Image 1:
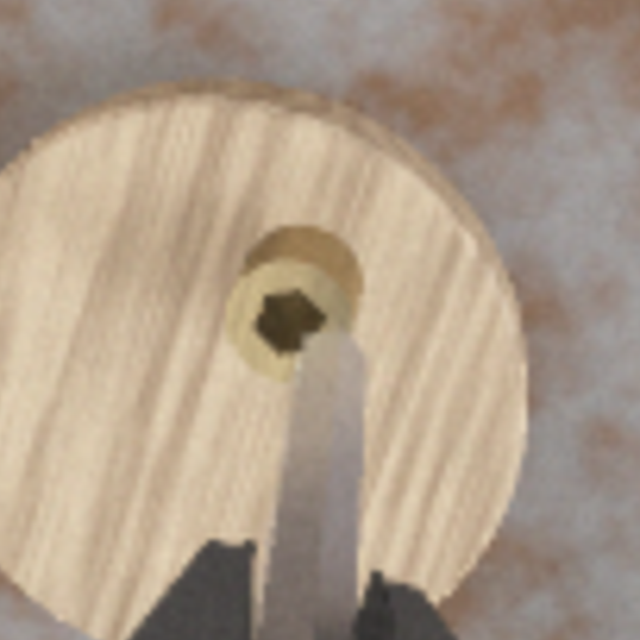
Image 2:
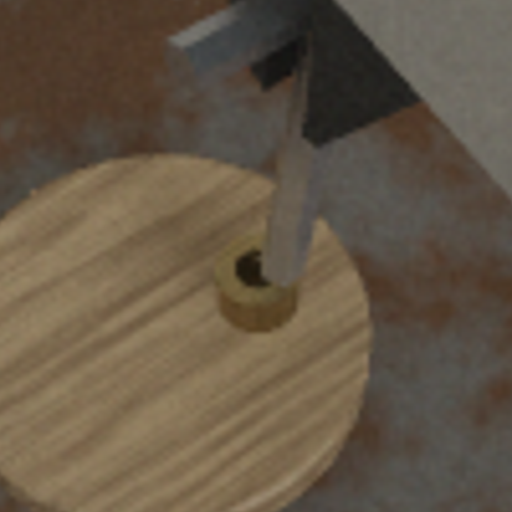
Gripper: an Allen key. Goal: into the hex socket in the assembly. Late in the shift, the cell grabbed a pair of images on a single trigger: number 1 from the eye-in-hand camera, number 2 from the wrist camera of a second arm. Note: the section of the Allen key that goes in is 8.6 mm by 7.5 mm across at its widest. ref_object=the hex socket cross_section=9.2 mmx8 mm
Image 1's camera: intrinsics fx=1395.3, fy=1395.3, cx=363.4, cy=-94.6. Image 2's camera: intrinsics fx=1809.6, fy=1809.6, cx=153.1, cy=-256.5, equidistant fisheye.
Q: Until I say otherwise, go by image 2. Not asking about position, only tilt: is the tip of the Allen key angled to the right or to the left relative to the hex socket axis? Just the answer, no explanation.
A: Left
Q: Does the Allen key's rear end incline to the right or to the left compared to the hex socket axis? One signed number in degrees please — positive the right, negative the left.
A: 6.4
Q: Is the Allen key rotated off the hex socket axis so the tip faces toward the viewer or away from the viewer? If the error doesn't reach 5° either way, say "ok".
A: ok
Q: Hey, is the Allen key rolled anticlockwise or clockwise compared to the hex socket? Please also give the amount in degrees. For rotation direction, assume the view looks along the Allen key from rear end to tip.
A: 0.0°
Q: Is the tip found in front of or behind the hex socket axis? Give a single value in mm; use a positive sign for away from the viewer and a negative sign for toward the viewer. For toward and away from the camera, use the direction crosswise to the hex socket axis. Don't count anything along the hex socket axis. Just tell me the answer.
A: -4.2
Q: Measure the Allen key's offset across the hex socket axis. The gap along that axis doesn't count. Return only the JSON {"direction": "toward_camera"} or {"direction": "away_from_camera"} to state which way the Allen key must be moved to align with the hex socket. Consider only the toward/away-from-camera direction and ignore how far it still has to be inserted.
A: {"direction": "away_from_camera"}
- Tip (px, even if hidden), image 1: (330, 361)
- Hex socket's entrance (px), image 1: (289, 322)
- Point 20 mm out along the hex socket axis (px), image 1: (260, 408)
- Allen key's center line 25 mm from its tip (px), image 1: (319, 466)
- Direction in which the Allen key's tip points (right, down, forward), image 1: [0.02, -0.08, 1.00]
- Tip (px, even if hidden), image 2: (281, 267)
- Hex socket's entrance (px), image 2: (257, 268)
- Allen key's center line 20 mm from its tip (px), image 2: (293, 209)
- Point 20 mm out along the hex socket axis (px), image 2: (255, 213)
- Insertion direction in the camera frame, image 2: [0.06, 0.72, 0.69]
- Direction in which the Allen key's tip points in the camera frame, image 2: [-0.05, 0.73, 0.68]
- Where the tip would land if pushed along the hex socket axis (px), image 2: (281, 287)
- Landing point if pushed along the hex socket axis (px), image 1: (338, 331)
